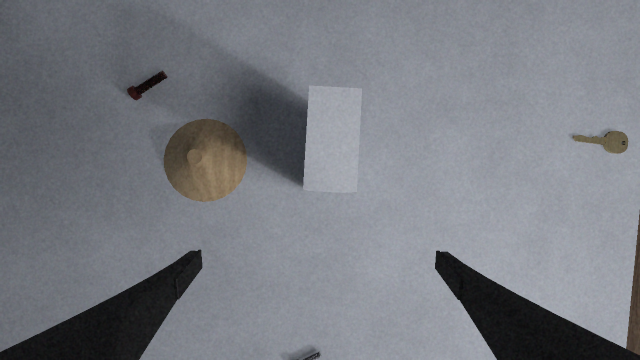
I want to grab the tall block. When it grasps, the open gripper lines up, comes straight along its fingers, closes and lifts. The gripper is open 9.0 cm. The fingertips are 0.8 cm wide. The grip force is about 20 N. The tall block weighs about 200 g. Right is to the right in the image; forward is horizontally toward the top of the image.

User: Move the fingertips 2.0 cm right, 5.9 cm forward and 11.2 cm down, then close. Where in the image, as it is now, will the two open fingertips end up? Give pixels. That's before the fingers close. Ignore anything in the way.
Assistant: (284, 148) and (406, 149)

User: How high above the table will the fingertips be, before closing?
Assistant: 6.5 cm

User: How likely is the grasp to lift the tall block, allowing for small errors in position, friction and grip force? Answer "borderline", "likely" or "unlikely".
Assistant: likely

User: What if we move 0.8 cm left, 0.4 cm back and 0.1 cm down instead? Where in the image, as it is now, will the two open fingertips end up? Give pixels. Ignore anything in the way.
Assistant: (183, 268) and (414, 269)

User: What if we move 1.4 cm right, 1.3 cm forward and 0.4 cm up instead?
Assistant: (235, 226) and (474, 226)

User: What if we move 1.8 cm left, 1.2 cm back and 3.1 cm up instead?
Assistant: (99, 322) and (413, 322)

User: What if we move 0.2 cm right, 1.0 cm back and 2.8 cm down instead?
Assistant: (226, 268) and (417, 268)

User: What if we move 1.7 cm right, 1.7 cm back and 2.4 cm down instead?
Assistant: (257, 285) and (453, 286)

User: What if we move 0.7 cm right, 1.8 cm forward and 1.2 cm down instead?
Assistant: (230, 211) and (441, 211)

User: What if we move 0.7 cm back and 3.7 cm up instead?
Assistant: (151, 313) and (485, 313)
